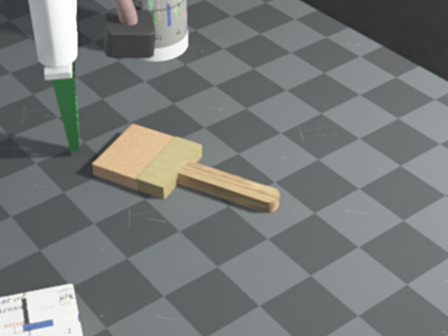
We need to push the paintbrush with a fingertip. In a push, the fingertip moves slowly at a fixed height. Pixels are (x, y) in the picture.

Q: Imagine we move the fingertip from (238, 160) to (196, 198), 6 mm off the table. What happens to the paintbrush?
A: It slides, and turns clockwise by about 30° (seen from above).
